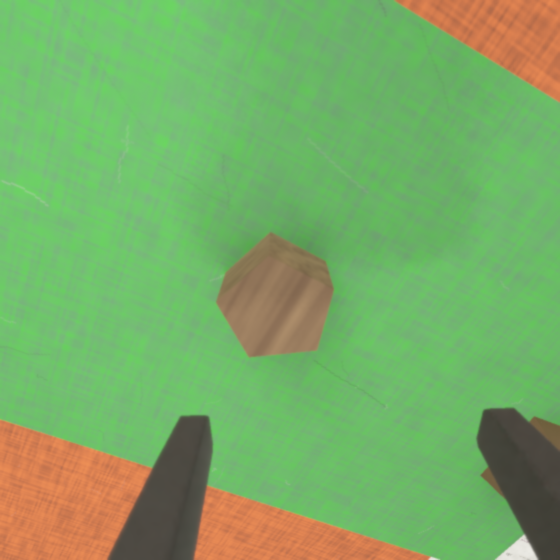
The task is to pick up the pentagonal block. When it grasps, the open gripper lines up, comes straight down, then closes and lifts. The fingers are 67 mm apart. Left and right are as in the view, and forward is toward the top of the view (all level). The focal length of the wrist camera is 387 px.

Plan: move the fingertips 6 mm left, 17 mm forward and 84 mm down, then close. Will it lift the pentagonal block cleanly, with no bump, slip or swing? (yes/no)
no
